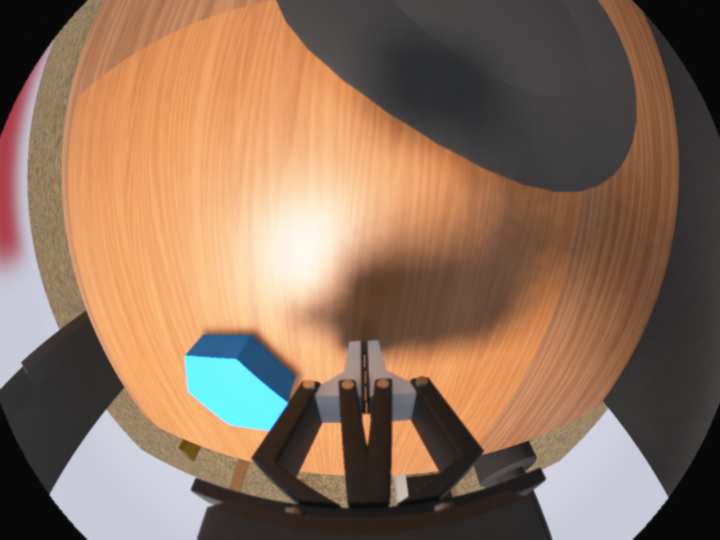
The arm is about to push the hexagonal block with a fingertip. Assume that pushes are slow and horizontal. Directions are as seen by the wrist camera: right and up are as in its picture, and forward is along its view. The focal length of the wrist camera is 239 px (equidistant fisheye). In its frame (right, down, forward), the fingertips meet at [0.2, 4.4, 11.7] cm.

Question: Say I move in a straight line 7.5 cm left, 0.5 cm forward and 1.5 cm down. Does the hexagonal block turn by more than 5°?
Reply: Yes.

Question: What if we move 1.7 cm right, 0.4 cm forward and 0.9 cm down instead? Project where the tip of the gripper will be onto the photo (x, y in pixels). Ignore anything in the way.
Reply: [395, 367]

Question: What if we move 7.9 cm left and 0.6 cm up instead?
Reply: [224, 336]
